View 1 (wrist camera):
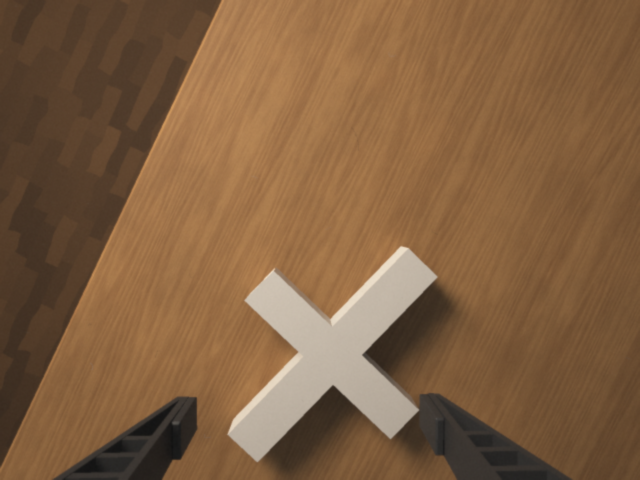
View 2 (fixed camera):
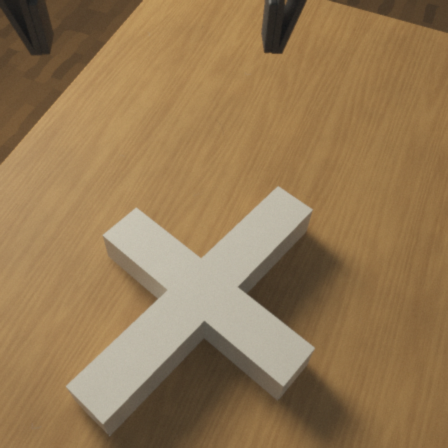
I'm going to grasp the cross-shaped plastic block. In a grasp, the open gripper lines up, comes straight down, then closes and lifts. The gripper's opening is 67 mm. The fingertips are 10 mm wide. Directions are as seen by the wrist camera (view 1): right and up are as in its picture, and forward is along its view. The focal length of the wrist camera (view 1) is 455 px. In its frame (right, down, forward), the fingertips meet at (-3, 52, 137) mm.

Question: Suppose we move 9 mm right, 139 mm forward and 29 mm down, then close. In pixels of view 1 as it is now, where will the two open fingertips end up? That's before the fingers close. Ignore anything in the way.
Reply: (274, 373) and (384, 371)

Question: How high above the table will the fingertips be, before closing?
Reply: 12 mm

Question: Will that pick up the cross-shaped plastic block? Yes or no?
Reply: No
